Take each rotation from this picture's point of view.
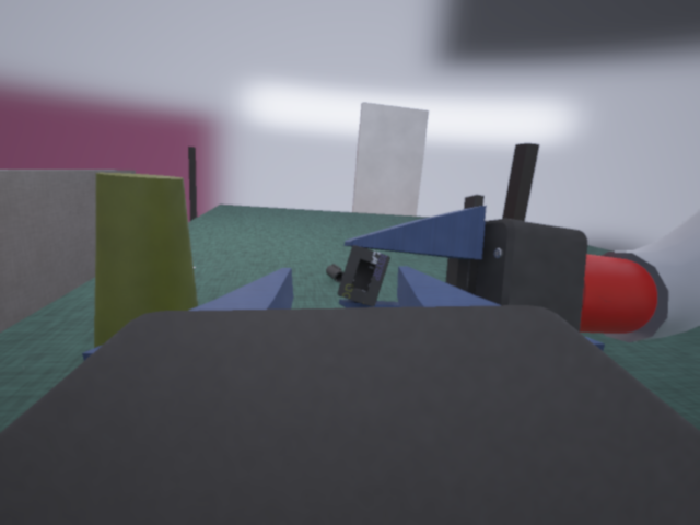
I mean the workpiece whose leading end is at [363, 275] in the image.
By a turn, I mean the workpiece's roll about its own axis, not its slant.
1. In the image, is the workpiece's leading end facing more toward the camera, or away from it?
toward
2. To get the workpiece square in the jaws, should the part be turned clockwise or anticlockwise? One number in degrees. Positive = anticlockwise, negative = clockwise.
12
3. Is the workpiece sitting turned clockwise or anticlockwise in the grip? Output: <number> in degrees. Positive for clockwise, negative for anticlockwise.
12
